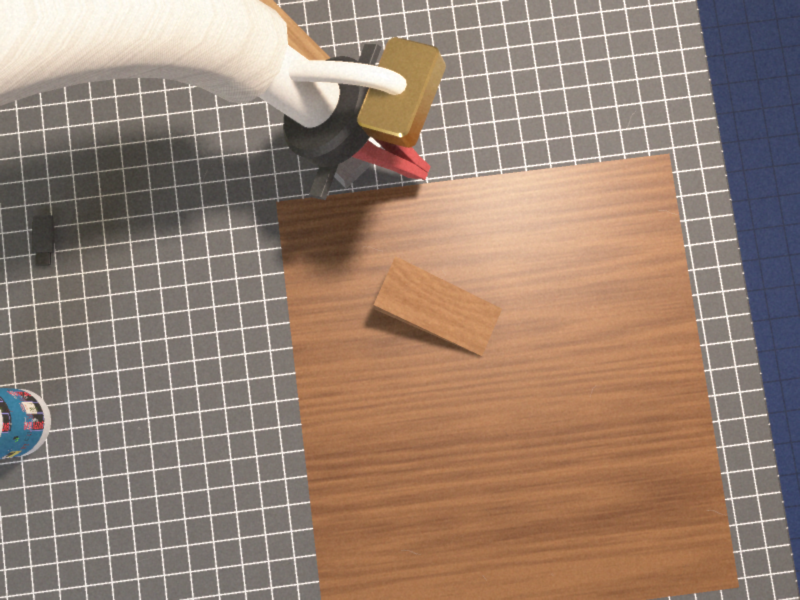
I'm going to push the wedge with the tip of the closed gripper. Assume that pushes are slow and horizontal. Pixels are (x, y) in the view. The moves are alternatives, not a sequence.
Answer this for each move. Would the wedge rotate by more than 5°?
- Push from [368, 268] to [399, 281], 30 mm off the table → No
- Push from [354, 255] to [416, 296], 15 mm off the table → No
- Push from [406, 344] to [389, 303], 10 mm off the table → Yes
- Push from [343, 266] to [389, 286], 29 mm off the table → No
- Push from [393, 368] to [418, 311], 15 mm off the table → No
